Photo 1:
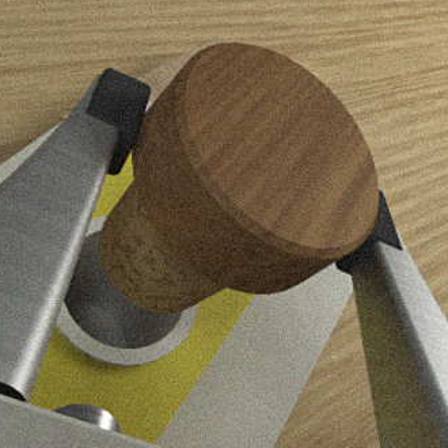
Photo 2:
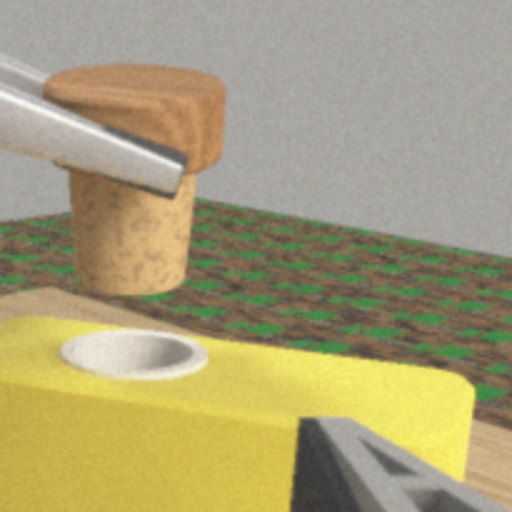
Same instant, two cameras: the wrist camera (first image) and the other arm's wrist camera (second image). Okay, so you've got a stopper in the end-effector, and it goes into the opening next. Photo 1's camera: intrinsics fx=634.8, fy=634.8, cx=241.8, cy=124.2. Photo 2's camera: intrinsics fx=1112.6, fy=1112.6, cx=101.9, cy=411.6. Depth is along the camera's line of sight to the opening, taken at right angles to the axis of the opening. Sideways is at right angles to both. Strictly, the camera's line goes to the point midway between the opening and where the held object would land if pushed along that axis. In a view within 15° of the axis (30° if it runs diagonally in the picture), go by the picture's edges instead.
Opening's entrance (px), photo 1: [125, 284]
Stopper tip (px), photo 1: [157, 252]
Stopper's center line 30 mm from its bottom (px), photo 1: [251, 170]
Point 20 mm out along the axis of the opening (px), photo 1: [161, 236]
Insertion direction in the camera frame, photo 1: [-0.44, 0.60, 0.67]
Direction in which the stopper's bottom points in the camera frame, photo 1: [-0.55, 0.54, 0.64]
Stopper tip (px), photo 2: [130, 274]
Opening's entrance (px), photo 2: [134, 350]
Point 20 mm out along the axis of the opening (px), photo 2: [136, 258]
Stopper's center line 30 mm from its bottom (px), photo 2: [133, 130]
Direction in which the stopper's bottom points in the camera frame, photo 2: [-0.01, 0.88, 0.47]
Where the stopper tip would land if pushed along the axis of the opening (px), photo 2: [128, 351]
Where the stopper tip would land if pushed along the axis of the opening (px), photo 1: [128, 291]

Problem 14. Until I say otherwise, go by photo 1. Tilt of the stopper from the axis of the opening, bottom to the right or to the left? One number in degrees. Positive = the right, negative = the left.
-7

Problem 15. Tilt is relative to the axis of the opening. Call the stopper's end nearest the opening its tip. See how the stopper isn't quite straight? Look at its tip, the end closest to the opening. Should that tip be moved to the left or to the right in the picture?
Right

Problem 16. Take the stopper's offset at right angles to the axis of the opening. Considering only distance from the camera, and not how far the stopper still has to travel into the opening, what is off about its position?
It is too close to the camera

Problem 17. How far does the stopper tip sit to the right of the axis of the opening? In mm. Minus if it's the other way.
1.2

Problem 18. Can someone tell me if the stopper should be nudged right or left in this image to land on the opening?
It should be nudged left.
